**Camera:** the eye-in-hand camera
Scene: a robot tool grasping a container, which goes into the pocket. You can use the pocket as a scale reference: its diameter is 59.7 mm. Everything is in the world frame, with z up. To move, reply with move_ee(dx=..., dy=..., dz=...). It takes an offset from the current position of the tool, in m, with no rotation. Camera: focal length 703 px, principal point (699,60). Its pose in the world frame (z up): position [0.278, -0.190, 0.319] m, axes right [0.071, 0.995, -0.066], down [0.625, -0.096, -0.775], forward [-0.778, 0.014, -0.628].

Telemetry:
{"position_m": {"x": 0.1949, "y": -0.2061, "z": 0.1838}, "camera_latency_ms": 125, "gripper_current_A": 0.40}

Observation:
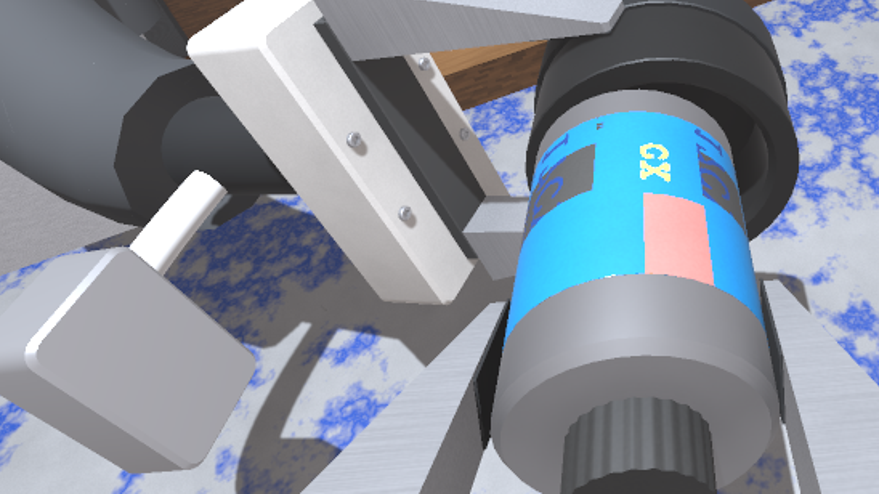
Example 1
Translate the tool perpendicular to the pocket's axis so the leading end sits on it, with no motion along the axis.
move_ee(dx=0.0009, dy=0.0071, dz=-0.0077)
